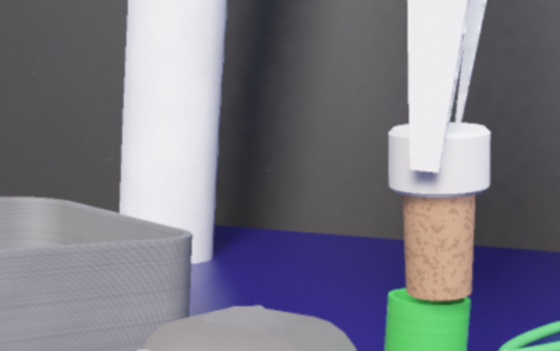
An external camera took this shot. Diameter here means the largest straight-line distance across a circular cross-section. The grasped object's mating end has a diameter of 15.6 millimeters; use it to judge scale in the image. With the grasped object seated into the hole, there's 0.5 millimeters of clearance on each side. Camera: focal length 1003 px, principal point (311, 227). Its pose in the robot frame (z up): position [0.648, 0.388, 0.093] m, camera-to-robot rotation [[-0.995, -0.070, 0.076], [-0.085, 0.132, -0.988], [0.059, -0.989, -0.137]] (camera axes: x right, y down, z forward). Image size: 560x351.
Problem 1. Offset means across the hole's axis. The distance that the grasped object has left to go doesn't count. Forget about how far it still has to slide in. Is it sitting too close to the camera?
Yes

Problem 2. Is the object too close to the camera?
Yes.

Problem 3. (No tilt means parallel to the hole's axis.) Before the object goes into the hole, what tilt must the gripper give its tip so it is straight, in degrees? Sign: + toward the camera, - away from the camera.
+5°

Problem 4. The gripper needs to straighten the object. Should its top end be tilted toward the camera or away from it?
away

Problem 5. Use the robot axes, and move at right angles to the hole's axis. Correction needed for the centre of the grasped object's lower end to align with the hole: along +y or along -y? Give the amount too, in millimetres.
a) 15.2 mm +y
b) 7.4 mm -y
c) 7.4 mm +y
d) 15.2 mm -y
b

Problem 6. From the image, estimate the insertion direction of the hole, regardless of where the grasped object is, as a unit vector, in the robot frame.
[0.00, 0.00, -1.00]

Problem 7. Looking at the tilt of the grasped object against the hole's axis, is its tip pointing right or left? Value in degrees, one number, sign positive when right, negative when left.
4

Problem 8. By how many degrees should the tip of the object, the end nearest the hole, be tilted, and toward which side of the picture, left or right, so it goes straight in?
4° to the left

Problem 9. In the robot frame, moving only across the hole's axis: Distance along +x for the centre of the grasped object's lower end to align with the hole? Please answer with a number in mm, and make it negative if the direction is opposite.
1.7

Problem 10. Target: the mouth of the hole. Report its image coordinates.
(429, 297)

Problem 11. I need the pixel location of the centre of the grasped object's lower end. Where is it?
(438, 291)

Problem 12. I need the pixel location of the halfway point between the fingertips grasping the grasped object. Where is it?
(432, 165)

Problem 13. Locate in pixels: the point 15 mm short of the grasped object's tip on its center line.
(438, 225)

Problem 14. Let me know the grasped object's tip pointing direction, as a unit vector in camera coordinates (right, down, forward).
[0.02, 0.98, 0.21]

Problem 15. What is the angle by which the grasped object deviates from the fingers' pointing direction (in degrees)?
7

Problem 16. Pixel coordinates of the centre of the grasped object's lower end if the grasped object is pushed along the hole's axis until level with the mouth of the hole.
(437, 304)
